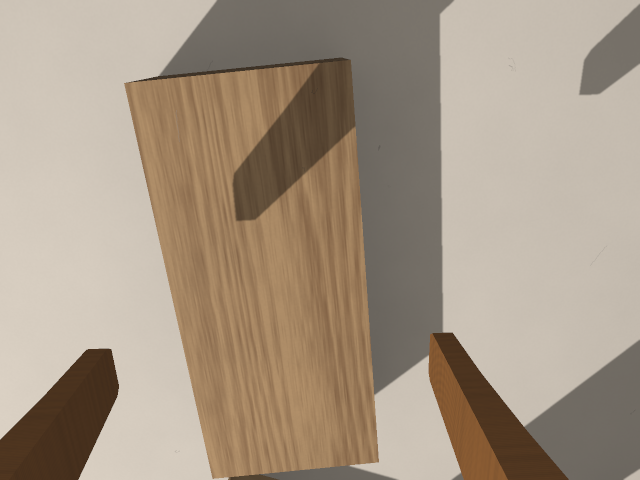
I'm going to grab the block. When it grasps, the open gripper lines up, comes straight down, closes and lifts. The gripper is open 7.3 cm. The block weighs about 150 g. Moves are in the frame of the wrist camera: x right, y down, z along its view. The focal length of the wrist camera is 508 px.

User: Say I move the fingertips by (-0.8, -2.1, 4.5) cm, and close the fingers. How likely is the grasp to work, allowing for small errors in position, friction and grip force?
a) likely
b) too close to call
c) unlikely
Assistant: a

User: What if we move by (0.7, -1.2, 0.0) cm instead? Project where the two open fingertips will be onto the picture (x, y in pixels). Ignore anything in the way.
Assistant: (144, 315) and (458, 301)

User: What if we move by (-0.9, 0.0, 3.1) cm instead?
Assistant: (128, 341) and (377, 329)

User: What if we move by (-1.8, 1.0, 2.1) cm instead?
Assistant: (80, 384) and (348, 371)

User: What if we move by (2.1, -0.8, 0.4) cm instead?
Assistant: (210, 331) and (514, 317)
